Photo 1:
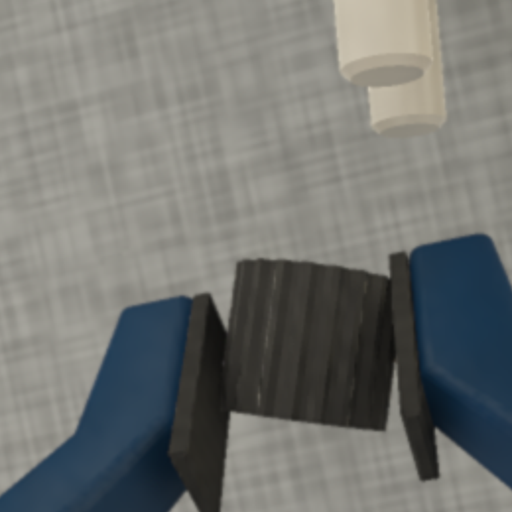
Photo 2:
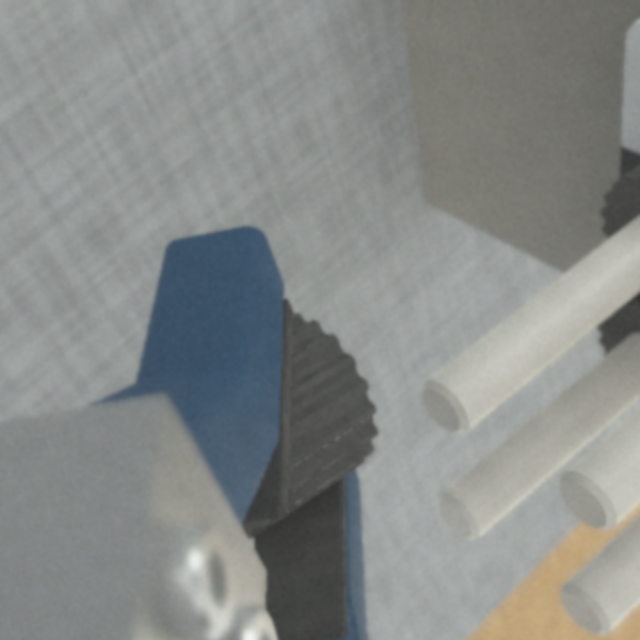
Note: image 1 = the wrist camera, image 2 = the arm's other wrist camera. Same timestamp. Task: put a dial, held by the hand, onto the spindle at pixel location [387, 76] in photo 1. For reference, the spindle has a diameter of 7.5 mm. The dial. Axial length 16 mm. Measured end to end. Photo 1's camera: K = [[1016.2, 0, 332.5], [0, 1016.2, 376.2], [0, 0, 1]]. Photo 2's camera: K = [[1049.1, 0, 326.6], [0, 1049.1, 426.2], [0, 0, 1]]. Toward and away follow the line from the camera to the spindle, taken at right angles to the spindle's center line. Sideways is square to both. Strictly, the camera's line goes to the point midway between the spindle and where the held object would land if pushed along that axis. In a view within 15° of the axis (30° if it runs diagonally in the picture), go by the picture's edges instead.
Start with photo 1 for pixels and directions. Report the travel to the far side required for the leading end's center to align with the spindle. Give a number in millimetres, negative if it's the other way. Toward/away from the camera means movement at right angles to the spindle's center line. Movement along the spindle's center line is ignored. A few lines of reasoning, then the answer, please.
Photo 1: leading end at (321, 274), spindle at (387, 76)
Photo 2: leading end at (315, 391), spindle at (583, 504)
Let g be the gap along the axis, d the offset away from photo 1's camera, and s the offset to the right in photo 1
s ≈ -7.6 mm
In photo 1 it looks 19.5 mm out along the axis: 0.96 g + 0.26 d + 0.01 s = 19.5
In photo 2 it looks -27.0 mm across the axis (down is positive): -0.95 d + 0.32 s = -27.0
Solving: g = 13.4 mm, d = 25.9 mm
=> -25.9
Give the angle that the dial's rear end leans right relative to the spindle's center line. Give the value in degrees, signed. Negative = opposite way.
-12
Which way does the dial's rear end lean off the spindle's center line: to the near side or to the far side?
Near side
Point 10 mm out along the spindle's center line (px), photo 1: (397, 200)
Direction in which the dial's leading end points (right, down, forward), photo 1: [0.13, -0.99, 0.03]
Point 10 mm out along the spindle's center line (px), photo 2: (516, 564)
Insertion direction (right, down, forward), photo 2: [0.75, -0.57, 0.35]
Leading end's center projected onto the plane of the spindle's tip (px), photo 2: (405, 324)
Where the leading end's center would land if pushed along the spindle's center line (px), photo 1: (310, 151)
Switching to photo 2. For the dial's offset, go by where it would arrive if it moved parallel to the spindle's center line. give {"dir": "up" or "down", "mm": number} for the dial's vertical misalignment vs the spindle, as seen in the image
{"dir": "up", "mm": 26.6}
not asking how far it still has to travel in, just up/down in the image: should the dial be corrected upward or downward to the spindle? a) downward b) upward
a
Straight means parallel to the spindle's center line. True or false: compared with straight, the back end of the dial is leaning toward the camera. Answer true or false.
true
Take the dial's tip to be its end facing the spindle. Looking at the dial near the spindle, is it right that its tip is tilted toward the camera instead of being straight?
No
